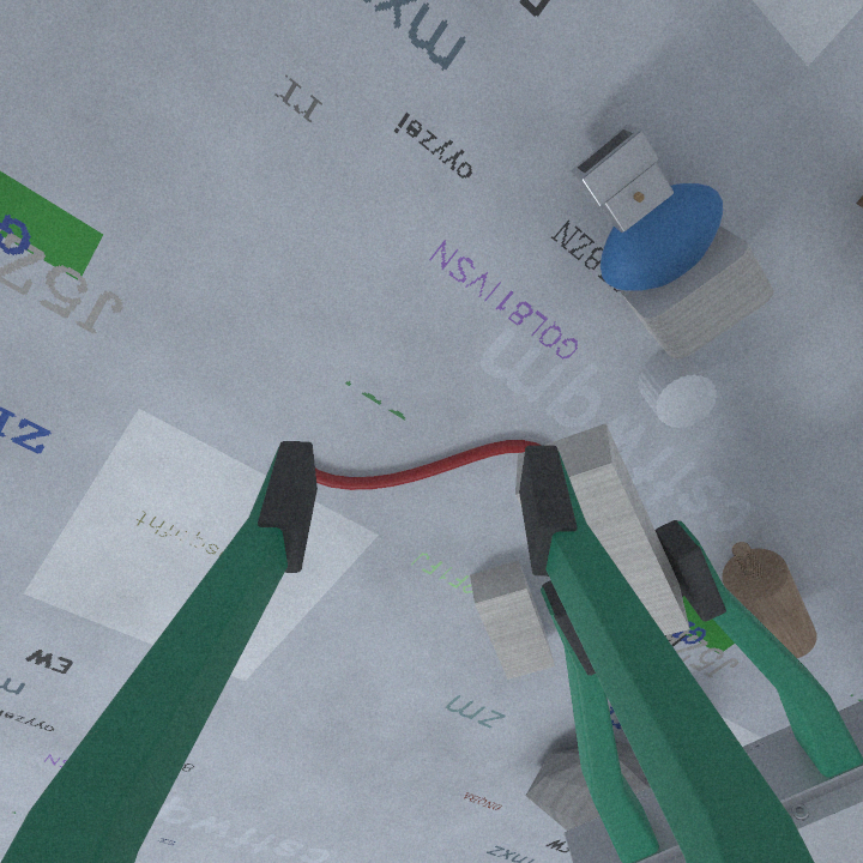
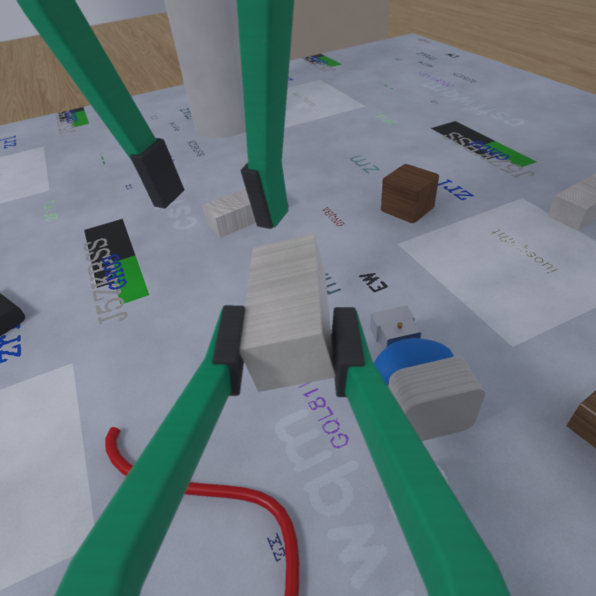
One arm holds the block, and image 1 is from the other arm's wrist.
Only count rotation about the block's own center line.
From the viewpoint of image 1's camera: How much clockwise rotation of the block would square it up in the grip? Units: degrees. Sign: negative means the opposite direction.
-16
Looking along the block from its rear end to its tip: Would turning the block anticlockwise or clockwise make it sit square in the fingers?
Clockwise
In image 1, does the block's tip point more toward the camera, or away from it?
Toward
